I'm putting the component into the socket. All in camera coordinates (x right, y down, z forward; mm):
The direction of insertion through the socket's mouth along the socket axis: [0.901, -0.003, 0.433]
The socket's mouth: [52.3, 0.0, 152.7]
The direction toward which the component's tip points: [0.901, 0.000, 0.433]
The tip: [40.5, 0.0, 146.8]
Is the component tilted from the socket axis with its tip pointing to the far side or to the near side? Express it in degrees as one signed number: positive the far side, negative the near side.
0
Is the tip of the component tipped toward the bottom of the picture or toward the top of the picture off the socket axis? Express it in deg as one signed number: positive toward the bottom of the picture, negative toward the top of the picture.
0
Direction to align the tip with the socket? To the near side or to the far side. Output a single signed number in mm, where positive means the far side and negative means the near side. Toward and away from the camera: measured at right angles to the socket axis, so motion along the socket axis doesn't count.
0.2
